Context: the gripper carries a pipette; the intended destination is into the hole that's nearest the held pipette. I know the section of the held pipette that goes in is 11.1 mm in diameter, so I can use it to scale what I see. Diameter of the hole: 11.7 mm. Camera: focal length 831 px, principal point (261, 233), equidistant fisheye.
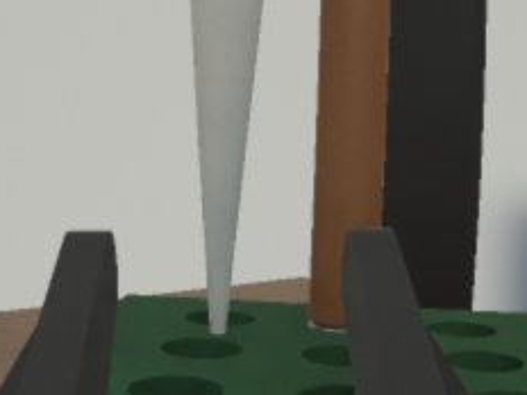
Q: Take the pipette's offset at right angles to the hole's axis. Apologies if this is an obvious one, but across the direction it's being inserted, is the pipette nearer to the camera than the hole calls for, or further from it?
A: further
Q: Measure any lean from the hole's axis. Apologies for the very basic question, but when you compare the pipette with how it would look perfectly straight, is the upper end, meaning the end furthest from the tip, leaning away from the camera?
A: No
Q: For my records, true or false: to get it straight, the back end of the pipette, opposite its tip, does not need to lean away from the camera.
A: False
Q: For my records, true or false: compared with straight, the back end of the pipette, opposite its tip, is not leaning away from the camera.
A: True
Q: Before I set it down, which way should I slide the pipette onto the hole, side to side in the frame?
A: Left
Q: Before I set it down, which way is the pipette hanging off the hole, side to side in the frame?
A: Right
